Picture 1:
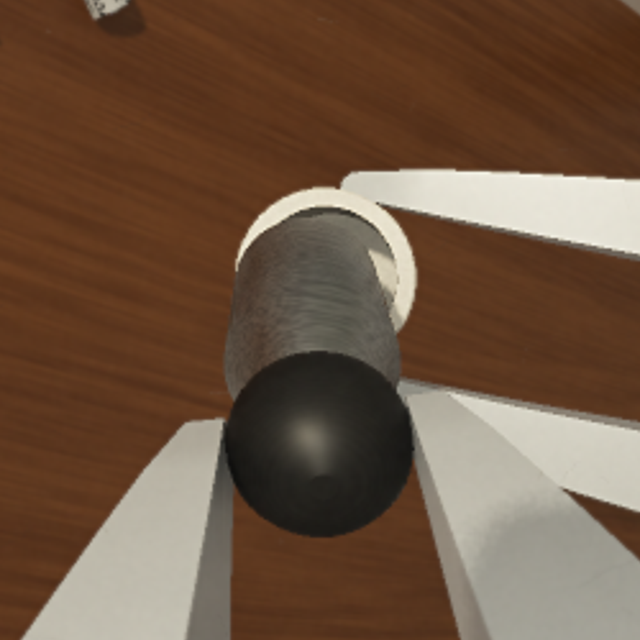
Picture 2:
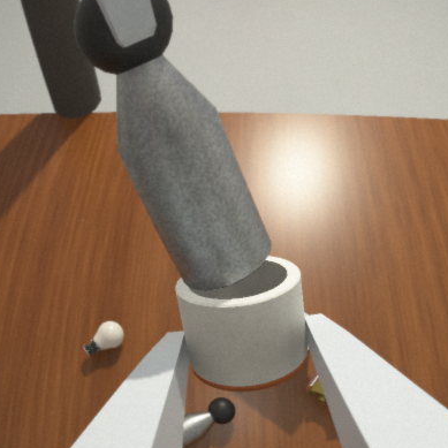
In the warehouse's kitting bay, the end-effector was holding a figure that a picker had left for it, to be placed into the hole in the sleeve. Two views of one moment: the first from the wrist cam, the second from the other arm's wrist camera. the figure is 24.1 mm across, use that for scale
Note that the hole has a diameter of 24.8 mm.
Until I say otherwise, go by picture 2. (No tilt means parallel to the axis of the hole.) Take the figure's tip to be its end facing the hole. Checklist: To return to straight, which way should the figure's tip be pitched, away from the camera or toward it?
The tip should be pitched 9° toward the camera.
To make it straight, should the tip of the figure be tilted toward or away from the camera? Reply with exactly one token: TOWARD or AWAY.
TOWARD
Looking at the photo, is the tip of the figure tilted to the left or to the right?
To the right.
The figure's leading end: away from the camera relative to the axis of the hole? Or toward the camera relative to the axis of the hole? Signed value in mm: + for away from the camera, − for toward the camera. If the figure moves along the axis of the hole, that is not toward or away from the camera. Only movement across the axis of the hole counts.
2.6
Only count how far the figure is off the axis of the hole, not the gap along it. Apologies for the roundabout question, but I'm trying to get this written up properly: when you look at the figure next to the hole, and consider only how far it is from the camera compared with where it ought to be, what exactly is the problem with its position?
It's too far from the camera
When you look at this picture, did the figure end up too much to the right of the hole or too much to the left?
left
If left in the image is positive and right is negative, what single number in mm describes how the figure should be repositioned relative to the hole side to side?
-2.0 mm
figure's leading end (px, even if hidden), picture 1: (306, 286)
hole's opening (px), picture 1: (325, 278)
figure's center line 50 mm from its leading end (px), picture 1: (316, 405)
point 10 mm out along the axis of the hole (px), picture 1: (321, 277)
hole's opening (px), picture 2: (237, 277)
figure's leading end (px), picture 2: (227, 260)
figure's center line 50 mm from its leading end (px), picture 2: (142, 71)
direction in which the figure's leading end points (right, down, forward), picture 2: [0.31, 0.87, 0.39]
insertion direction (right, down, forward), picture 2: [0.08, 0.98, 0.20]
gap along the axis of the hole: 3.7 mm
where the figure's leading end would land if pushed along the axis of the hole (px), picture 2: (228, 274)
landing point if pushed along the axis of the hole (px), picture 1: (308, 286)
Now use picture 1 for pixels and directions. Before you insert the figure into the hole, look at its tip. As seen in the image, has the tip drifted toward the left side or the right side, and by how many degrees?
The left side, 6 degrees
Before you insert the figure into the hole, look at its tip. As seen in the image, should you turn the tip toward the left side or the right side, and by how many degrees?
The right side, 6 degrees
